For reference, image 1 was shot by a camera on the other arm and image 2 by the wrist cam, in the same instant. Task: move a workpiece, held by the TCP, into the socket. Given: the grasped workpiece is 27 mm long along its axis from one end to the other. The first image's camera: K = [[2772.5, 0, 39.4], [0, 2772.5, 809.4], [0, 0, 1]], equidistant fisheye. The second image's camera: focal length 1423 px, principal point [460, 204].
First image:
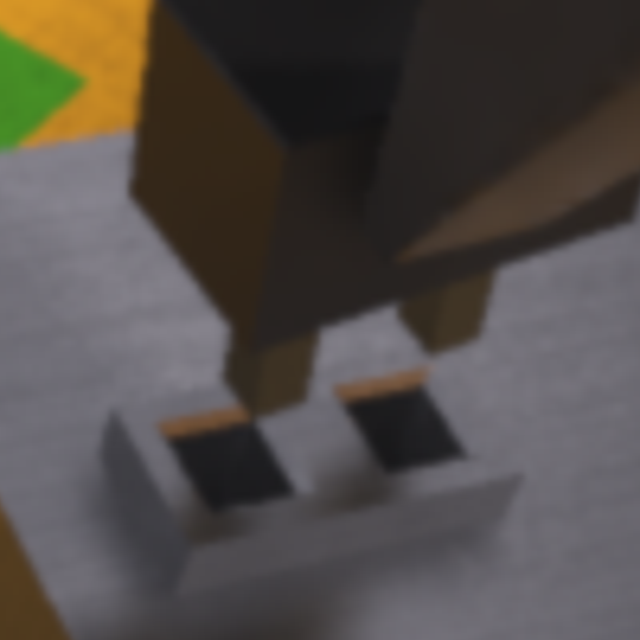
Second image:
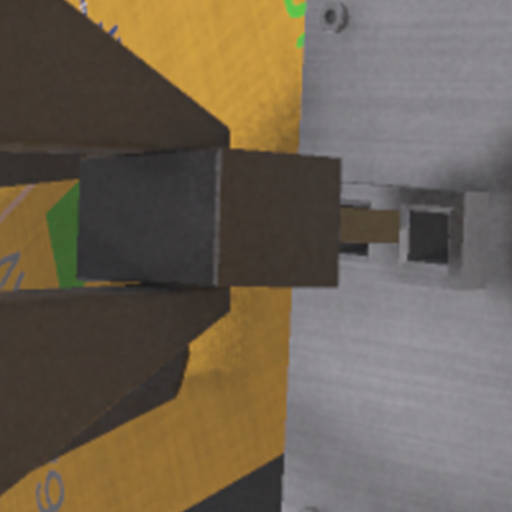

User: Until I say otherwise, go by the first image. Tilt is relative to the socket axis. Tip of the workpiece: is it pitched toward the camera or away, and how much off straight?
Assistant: Away, 3°
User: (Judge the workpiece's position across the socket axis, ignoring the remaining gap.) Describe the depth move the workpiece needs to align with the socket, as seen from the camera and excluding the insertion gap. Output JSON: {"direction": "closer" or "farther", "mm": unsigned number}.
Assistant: {"direction": "closer", "mm": 1.0}
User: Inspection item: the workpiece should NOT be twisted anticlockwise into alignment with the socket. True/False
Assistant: True
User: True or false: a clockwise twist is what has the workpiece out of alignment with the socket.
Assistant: False
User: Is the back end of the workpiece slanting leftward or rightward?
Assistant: It slants leftward.
